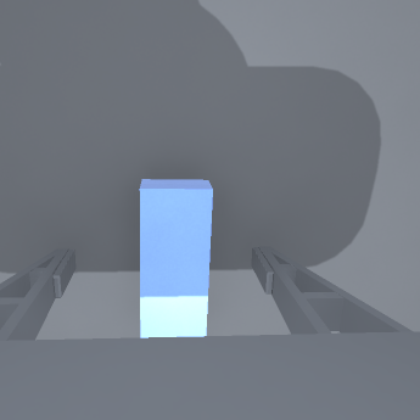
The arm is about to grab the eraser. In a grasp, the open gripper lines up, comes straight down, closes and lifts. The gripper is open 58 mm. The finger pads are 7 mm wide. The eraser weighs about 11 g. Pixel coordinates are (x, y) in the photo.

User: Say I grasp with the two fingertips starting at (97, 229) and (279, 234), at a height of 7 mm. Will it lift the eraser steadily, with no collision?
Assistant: Yes.
